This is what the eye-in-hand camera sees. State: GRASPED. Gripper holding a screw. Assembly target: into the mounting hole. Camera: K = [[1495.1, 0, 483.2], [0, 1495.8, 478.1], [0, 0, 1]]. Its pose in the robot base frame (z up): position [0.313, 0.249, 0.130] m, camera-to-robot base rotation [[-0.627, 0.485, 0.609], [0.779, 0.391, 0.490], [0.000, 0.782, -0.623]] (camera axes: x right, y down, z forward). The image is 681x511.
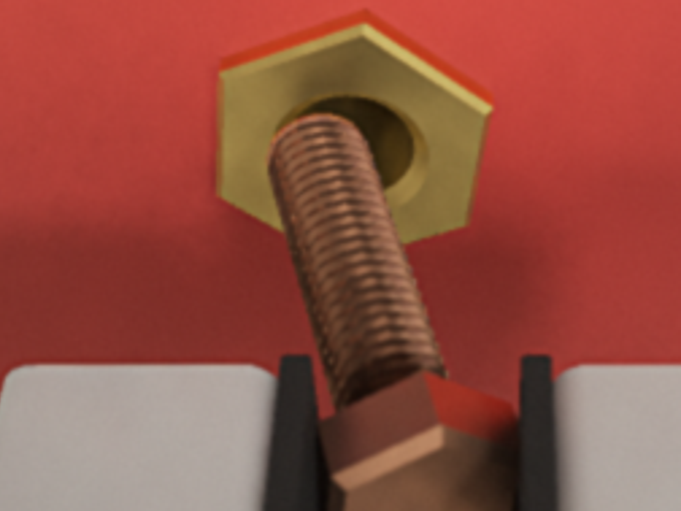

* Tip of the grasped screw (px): (316, 155)
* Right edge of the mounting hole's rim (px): (413, 165)
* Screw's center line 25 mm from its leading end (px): (421, 487)
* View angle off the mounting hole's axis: 40°
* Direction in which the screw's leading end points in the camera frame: [-0.26, -0.75, 0.60]
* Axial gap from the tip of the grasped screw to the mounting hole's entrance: 2.2 mm
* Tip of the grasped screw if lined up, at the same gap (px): (347, 182)
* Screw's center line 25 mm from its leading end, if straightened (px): (278, 502)
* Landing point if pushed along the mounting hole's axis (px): (318, 130)

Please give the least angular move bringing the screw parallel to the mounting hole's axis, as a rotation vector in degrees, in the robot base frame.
[12, 10, 0]

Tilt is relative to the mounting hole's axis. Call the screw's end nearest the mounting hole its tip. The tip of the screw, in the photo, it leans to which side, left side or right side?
left

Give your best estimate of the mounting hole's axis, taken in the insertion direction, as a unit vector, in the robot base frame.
[0.00, 0.00, -1.00]

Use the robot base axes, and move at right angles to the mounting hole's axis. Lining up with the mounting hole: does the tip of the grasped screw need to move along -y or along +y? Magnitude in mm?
+y, 2.5 mm

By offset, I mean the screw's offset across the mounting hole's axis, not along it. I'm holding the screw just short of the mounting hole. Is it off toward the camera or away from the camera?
It's off toward the camera.

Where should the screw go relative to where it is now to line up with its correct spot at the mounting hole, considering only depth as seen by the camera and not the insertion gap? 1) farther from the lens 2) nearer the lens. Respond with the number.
1

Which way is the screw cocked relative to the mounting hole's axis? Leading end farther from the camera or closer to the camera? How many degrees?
Farther, 3°

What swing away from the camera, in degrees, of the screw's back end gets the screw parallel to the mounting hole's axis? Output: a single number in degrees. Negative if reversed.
3

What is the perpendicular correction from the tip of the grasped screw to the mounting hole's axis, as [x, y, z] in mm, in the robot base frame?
[0.5, 2.5, 0.0]

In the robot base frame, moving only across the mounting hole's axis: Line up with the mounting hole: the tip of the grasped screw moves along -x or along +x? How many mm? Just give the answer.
+x, 0.5 mm
